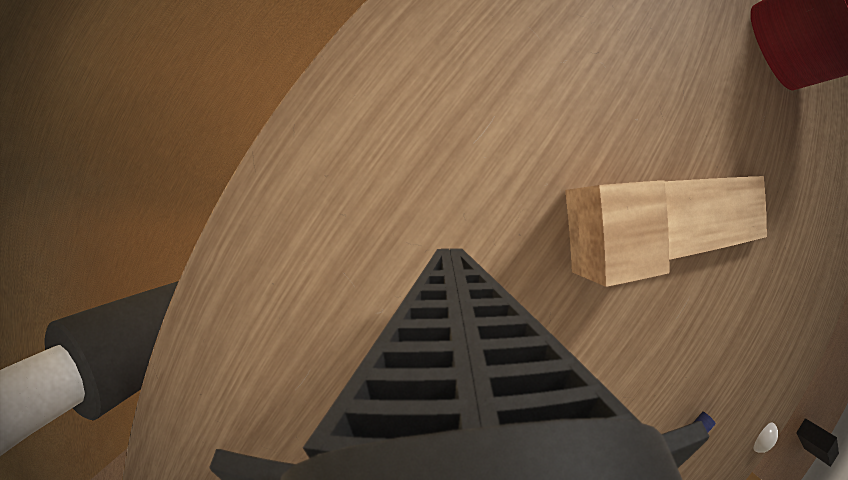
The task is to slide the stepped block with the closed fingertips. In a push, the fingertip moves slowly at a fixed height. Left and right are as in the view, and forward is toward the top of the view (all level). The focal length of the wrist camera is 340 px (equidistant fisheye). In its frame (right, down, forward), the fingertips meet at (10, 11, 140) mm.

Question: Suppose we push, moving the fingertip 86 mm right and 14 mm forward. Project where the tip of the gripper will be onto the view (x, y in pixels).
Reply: (629, 233)

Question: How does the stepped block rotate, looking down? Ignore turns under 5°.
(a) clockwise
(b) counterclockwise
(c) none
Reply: c

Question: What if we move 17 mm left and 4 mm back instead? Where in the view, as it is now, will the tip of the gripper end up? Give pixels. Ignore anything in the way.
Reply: (408, 275)

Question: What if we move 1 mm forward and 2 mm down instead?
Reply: (448, 262)

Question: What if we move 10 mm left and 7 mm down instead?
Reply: (424, 264)
